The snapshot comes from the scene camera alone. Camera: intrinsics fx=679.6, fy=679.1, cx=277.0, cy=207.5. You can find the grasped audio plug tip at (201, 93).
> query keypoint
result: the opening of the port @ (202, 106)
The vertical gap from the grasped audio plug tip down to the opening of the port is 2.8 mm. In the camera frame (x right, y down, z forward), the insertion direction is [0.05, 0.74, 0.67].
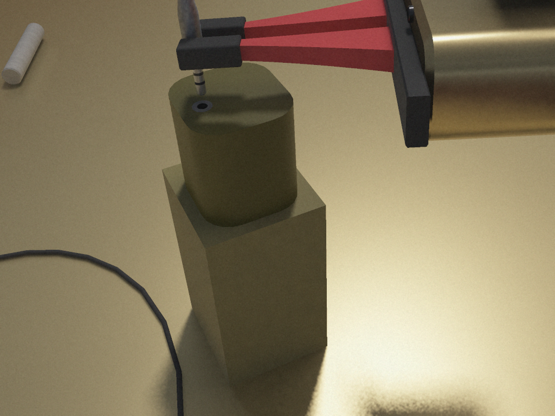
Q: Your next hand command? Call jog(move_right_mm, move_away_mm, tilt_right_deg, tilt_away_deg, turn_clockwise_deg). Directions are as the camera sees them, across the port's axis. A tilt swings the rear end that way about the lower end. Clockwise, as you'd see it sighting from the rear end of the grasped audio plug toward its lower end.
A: jog(-0.5, -3.6, 1, -6, 0)
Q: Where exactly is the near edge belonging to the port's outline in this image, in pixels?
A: (202, 109)
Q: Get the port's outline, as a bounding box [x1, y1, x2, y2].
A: [196, 103, 207, 109]
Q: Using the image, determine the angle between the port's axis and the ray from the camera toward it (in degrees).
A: 56.9 degrees
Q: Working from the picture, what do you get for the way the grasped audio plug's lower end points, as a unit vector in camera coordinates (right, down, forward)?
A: [0.09, 0.80, 0.60]
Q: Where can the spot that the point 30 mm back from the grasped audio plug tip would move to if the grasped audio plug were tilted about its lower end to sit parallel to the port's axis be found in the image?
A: (189, 15)
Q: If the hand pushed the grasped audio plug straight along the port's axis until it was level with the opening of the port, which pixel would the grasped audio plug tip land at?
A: (202, 100)
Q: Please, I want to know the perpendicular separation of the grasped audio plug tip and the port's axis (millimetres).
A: 3.6 mm
